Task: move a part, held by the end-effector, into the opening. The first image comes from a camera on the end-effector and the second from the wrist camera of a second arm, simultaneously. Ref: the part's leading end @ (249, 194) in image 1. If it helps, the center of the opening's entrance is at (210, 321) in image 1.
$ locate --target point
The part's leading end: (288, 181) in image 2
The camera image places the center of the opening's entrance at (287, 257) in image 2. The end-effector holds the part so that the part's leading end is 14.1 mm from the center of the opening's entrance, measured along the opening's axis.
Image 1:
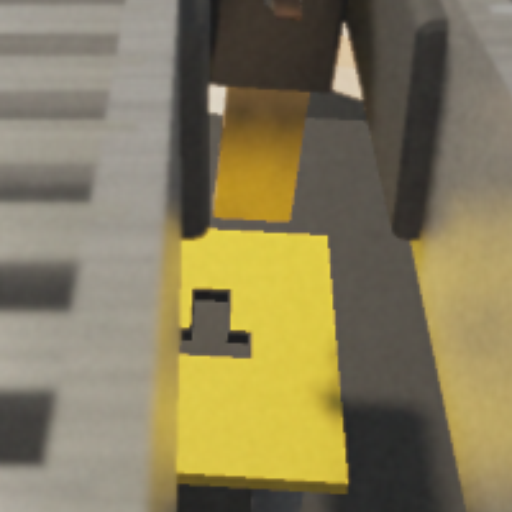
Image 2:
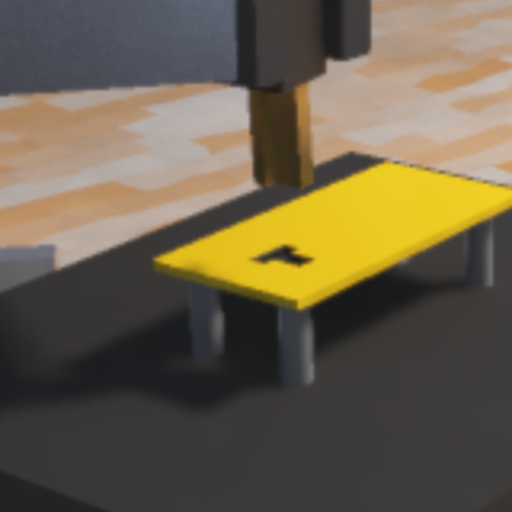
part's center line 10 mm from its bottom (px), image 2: (284, 119)
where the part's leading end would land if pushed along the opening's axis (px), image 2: (291, 268)
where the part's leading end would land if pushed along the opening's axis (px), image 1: (243, 294)
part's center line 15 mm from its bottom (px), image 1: (265, 72)
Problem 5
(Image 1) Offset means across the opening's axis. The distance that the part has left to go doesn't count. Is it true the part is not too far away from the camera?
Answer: No
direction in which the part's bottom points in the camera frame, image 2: [0.02, 0.91, 0.41]
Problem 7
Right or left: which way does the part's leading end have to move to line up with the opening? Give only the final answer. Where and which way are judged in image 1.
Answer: left
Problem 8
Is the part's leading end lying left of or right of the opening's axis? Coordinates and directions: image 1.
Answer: right
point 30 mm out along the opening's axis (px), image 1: (220, 87)
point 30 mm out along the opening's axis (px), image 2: (279, 70)
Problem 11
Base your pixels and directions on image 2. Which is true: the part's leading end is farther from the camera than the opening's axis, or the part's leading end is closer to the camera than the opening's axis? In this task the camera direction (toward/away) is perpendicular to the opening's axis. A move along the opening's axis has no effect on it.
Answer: closer
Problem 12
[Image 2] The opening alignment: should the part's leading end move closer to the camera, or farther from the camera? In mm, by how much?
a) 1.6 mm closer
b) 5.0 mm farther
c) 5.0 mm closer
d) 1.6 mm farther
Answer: b
